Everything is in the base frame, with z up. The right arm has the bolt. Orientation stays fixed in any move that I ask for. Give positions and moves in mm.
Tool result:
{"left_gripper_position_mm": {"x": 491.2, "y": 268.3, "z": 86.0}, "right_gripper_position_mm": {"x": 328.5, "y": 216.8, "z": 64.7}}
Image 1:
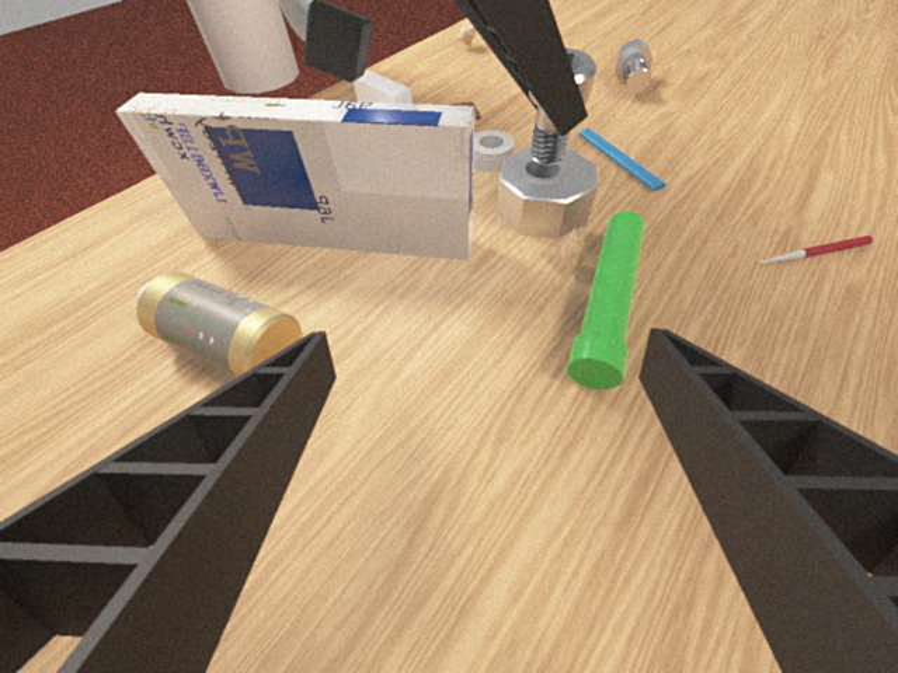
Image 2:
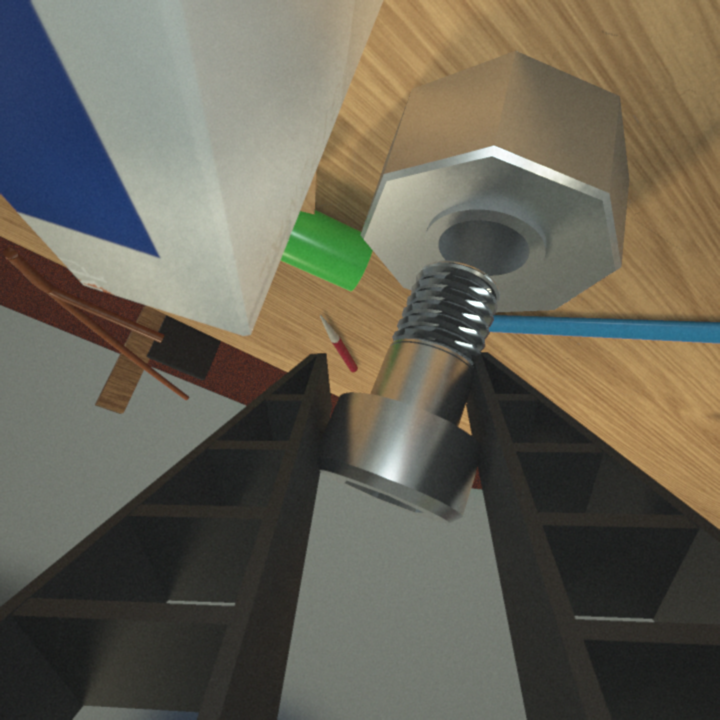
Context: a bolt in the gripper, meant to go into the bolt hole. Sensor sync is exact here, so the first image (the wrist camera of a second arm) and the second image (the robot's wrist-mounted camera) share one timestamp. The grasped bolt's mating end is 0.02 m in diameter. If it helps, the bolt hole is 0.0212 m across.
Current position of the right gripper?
{"x": 328.5, "y": 216.8, "z": 64.7}

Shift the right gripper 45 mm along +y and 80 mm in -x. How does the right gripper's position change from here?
{"x": -80.0, "y": 45.0, "z": 0.0}
